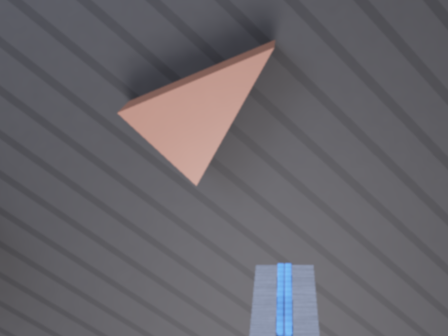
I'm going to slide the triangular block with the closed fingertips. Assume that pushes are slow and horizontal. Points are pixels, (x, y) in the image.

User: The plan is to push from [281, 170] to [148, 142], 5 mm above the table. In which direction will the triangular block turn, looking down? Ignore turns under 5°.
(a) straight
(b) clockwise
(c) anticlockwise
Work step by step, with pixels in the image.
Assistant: In the image, it goes mostly left.
The center of mass is at [197, 112].
The push's line passes below the center of mass.
Pushing left, below the center of mass, turns it clockwise.
Answer: b
